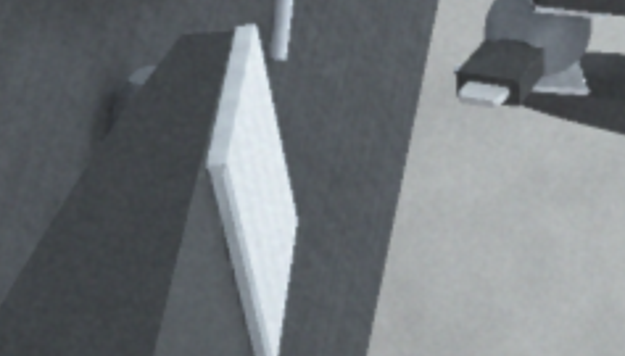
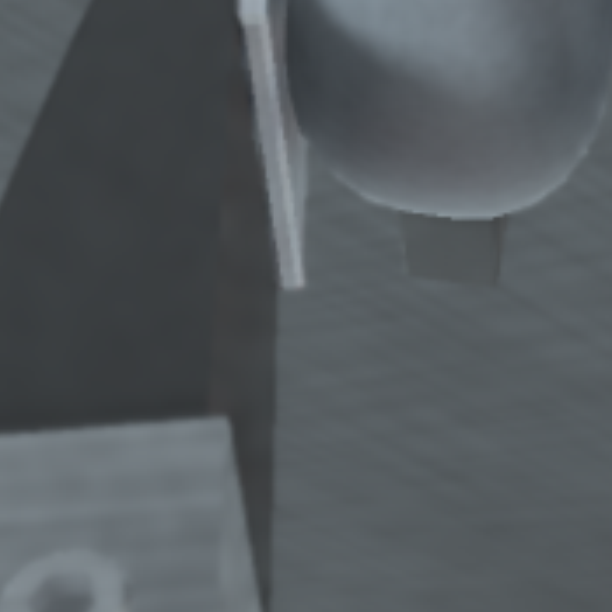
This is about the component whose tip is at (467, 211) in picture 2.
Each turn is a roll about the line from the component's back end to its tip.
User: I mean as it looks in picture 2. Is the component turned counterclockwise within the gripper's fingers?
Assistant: no
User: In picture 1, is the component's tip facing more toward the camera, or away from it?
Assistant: toward
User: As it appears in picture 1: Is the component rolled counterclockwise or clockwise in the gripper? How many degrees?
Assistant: counterclockwise, 13 degrees
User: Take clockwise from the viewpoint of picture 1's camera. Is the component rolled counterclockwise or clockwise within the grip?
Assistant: counterclockwise
